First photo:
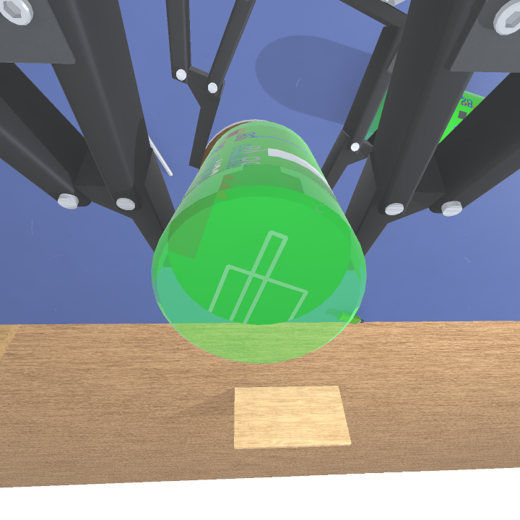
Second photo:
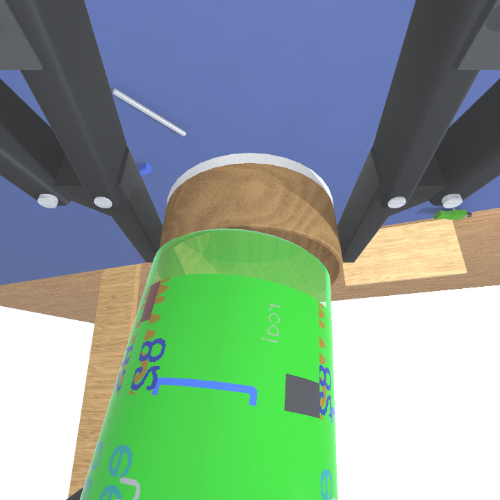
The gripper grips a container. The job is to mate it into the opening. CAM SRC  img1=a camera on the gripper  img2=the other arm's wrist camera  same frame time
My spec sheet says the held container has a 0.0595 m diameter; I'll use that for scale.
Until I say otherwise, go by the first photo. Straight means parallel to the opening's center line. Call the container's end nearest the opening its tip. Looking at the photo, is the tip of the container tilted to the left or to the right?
To the right.
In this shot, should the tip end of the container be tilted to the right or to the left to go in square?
It should be tilted to the left.
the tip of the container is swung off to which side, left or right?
right
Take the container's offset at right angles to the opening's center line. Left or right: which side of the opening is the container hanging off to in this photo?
right
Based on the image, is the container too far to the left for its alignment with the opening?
No
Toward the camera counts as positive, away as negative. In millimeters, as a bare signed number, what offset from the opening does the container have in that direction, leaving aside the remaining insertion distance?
11
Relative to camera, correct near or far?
Far
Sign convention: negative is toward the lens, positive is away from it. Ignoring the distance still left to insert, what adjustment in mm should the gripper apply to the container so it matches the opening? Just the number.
11
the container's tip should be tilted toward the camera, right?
yes
